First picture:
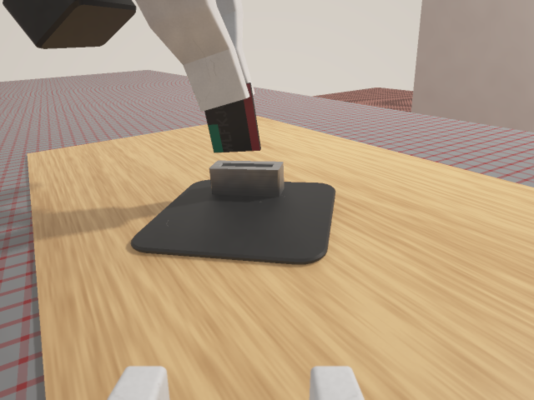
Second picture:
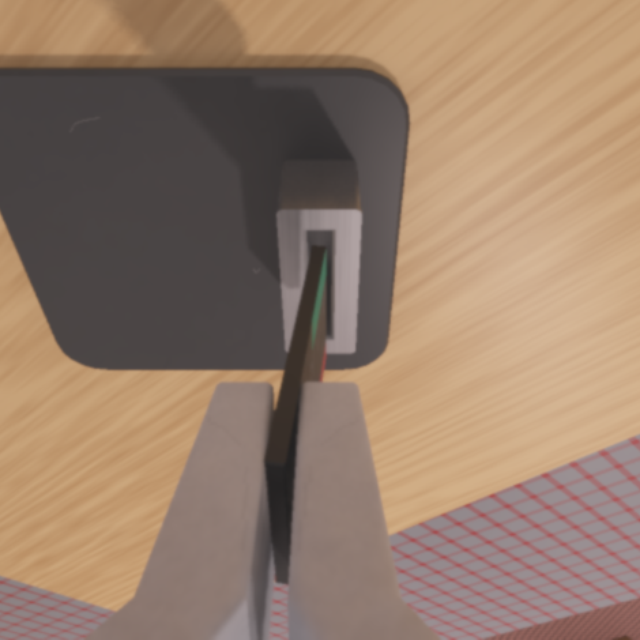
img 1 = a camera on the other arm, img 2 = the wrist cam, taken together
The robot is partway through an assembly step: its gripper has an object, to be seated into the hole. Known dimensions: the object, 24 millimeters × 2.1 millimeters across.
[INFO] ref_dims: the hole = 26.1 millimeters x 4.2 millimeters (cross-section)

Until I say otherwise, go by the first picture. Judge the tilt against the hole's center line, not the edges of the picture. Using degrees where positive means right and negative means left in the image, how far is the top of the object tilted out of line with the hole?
-5°
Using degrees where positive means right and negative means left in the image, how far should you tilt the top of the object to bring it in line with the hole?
5°
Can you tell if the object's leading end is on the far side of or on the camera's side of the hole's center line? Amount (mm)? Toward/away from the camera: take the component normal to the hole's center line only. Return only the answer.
1 mm to the far side
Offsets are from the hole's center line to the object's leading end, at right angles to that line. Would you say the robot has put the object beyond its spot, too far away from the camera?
Yes
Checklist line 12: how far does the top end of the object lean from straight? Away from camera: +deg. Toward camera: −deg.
-6°
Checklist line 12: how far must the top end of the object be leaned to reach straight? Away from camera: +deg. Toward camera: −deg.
6°
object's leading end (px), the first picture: (237,151)
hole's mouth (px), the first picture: (246,165)
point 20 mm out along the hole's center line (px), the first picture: (243,124)
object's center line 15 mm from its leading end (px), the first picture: (231,121)
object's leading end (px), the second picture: (319,304)
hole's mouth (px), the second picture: (319,289)
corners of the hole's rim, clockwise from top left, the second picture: (306,232), (332,232), (331,337), (309,337)
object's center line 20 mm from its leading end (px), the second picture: (298,423)
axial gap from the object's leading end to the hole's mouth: 7 mm
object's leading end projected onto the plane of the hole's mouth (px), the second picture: (320,271)
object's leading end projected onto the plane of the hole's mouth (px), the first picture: (238,164)
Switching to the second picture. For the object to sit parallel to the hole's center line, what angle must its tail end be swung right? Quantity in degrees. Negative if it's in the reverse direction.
+7
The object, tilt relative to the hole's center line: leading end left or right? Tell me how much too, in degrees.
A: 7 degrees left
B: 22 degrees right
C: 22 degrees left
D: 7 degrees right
D
